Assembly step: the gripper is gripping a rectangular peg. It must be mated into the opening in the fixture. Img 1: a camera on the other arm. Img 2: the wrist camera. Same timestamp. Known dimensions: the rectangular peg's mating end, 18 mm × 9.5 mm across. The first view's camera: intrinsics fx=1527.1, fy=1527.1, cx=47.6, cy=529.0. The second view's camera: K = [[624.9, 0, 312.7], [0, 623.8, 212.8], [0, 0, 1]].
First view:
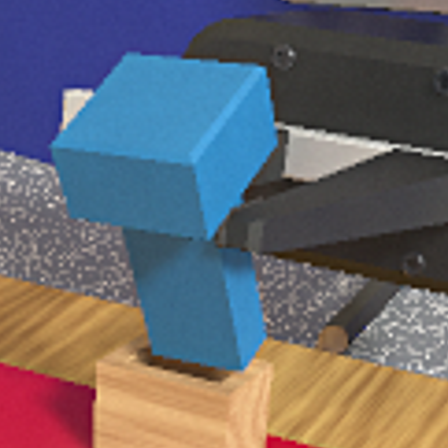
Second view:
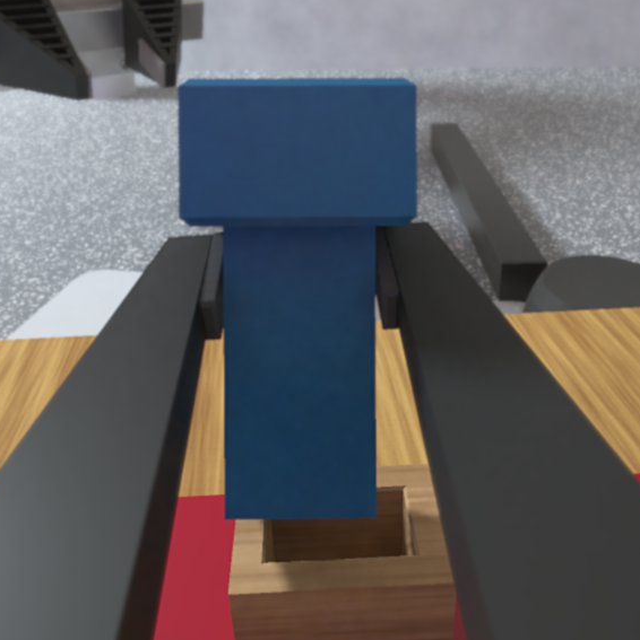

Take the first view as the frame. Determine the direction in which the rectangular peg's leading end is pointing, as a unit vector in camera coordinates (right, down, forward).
[0.24, 0.66, 0.72]
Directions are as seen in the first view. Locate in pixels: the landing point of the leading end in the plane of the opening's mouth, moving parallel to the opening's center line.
(207, 367)
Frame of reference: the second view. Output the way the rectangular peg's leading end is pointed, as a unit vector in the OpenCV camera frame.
[0.01, 1.00, 0.00]
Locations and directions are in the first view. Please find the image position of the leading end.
(209, 345)
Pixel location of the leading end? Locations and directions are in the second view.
(301, 500)
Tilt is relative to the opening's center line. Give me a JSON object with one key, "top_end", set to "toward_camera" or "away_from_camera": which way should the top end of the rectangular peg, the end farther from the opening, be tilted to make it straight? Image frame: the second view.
{"top_end": "toward_camera"}
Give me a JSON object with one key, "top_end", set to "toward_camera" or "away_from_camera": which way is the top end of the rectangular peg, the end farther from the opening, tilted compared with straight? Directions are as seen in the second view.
{"top_end": "away_from_camera"}
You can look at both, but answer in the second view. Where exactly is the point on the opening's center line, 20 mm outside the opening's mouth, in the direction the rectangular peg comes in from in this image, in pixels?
(332, 398)
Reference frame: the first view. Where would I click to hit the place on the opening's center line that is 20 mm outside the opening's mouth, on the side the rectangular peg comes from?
(192, 255)
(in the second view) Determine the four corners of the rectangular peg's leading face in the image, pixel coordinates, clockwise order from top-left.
(233, 485), (368, 483), (376, 518), (224, 519)
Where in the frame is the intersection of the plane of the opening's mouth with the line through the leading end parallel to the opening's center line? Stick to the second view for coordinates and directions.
(302, 524)
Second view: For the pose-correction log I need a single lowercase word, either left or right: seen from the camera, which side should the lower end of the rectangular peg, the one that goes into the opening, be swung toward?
right
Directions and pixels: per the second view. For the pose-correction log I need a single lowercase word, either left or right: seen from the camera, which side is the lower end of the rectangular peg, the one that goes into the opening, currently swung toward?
left
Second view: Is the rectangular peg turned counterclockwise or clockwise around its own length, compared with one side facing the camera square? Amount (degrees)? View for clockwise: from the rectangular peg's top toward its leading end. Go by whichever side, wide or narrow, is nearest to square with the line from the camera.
1° clockwise
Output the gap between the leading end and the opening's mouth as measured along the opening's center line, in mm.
4.2
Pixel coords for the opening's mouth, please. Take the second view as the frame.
(337, 522)
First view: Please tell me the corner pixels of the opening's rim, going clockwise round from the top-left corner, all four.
(127, 359), (153, 343), (242, 365), (218, 382)
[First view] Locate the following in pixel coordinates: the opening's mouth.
(185, 362)
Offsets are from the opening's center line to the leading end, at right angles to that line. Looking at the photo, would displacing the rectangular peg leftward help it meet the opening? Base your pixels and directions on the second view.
No
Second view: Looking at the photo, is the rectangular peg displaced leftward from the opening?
Yes
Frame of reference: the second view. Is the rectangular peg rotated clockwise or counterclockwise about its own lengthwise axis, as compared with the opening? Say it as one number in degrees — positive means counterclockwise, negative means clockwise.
0
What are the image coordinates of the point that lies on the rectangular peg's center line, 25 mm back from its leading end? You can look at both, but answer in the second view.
(299, 301)
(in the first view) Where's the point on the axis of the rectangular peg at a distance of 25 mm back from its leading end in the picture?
(185, 234)
